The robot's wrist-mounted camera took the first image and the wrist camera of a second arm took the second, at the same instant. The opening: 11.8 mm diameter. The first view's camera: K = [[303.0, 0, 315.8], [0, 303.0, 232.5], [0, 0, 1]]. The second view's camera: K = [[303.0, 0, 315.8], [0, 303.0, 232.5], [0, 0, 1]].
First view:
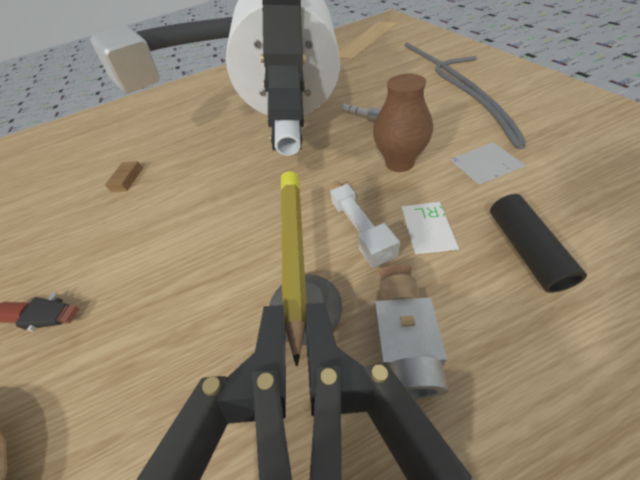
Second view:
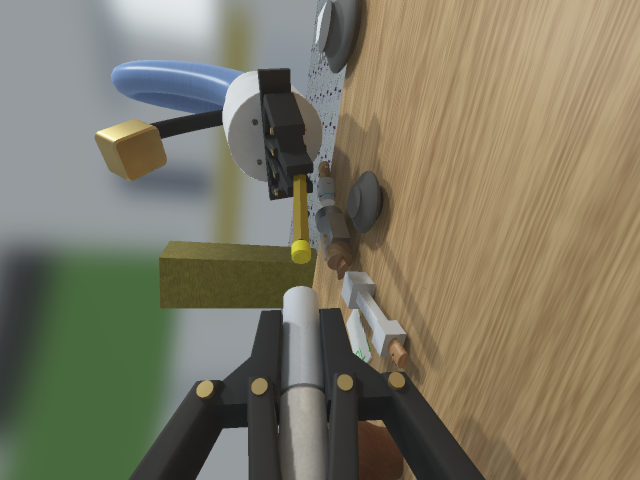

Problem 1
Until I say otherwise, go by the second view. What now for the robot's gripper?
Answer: It's lined up and straight, so slide it straight in.
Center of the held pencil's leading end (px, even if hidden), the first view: (289, 176)
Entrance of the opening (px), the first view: (287, 146)
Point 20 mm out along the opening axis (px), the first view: (288, 171)
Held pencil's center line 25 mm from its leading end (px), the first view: (291, 215)
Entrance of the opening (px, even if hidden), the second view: (300, 296)
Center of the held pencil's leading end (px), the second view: (301, 258)
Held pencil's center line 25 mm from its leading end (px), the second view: (300, 226)
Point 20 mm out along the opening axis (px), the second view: (300, 262)
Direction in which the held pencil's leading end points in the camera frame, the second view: [0.05, 0.63, -0.77]
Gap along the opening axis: 23.3 mm
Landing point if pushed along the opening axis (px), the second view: (302, 297)
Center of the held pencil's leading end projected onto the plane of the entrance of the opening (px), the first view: (288, 146)
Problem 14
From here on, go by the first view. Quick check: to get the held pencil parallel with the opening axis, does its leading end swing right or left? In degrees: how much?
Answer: 0 degrees
